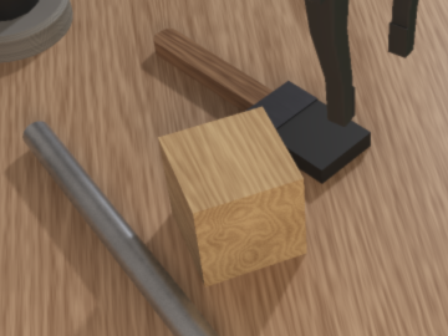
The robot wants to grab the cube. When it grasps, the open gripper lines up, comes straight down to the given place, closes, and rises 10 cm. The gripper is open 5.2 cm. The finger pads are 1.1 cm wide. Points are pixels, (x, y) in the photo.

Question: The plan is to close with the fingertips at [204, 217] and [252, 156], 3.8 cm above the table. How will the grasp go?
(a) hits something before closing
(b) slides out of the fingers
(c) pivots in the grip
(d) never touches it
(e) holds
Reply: a
